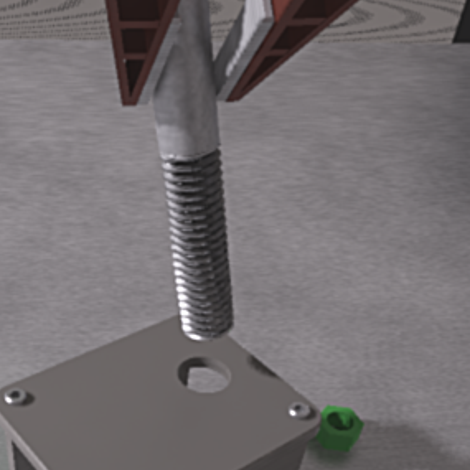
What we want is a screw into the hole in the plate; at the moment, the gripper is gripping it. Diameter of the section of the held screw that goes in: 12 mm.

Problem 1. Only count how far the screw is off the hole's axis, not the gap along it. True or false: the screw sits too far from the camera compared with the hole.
True

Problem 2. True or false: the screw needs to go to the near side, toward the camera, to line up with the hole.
True

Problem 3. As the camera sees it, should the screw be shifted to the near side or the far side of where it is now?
the near side

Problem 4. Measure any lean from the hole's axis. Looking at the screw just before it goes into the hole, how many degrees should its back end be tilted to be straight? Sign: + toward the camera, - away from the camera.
+4°

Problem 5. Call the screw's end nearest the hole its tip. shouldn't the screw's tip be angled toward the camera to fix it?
no

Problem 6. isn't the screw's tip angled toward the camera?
yes

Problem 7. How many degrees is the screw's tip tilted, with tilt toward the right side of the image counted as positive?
12°

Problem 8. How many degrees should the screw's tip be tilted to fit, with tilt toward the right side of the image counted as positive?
-12°

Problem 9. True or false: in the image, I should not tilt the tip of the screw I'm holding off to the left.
False
